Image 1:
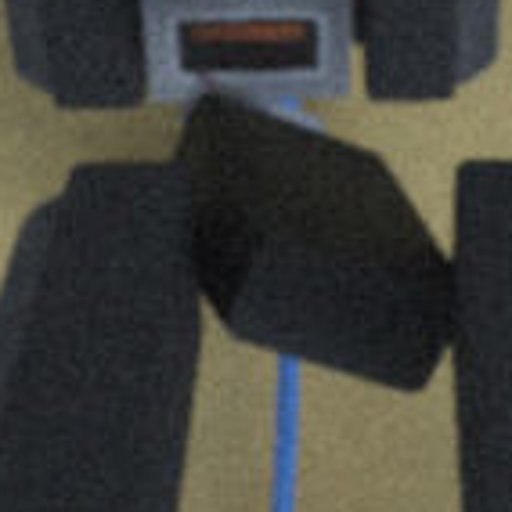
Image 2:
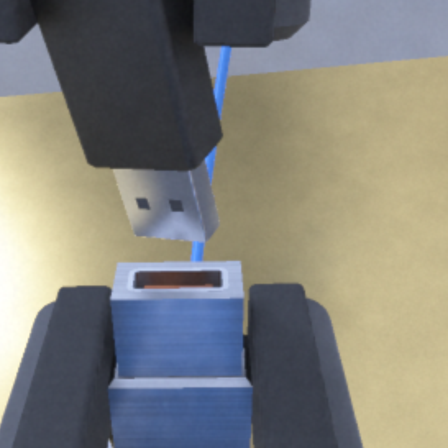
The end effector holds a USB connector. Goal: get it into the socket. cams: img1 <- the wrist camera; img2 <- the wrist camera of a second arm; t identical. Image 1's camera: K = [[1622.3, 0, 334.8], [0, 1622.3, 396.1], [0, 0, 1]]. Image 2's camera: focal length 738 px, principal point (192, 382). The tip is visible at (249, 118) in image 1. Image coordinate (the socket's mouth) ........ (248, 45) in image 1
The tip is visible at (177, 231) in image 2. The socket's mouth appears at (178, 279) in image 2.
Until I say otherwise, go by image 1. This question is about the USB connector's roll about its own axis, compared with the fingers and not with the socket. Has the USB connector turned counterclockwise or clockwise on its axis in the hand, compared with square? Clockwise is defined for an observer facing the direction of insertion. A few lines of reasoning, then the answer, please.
Across its tip, its midline runs from (239, 140) to (259, 94)
Square in the fingers, that would run from (250, 142) to (248, 93)
So it's rolled about 26° clockwise
Answer: Clockwise

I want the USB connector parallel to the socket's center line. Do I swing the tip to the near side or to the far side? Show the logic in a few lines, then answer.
Tip at (249, 118)
30 mm back along its center line: (320, 262)
If it were straight, that would be at (237, 308)
The difference has a component of 45.9 px to the near side
At about 11.62 px/mm, that's 45.9 / 11.62 = 4.0 mm
Its rear end leans asin(4.0 / 30) = 8° that way, so its tip points to the far side
Answer: Near side

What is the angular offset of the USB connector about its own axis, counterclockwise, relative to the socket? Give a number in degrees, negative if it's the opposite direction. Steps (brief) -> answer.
Across its tip, its midline runs from (239, 140) to (259, 94)
Matched to the socket, that would run from (251, 142) to (248, 93)
So it's rolled about 27° clockwise
Answer: -27

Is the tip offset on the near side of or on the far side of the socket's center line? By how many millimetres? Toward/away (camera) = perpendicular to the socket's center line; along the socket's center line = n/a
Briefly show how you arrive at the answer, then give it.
Image 1: tip at (249, 118), socket at (248, 45)
Image 2: tip at (177, 231), socket at (178, 279)
Let g be the gap along the axis, d the offset away from image 1's camera, and s the offset to the right in image 1
s ≈ 0.6 mm
In image 1 it looks 6.2 mm out along the axis: 0.42 g + 0.91 d = 6.2
In image 2 it looks 6.8 mm out along the axis: 0.87 g + 0.48 d + 0.08 s = 6.8
Solving: g = 5.4 mm, d = 4.3 mm
Answer: 4.3 mm to the far side

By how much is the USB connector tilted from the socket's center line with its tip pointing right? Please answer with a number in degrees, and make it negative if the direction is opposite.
-11

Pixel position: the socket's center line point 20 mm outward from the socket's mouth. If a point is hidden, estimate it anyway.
(240, 154)

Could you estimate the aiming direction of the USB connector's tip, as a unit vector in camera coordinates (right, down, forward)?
[-0.21, -0.49, 0.84]

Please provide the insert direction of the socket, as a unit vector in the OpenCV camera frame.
[-0.01, -0.60, 0.80]

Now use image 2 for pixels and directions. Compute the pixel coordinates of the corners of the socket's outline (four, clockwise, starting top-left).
(134, 271), (222, 270), (223, 288), (132, 289)

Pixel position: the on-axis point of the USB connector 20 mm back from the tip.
(138, 93)

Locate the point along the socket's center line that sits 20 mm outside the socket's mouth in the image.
(173, 138)

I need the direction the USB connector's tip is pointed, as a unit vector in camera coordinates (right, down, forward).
[0.23, 0.71, 0.67]

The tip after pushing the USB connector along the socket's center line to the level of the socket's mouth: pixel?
(178, 264)

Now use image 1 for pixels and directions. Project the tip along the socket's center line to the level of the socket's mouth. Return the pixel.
(251, 90)

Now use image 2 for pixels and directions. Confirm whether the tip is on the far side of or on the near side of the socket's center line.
Far side

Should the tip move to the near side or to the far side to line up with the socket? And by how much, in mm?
4.4 mm to the near side
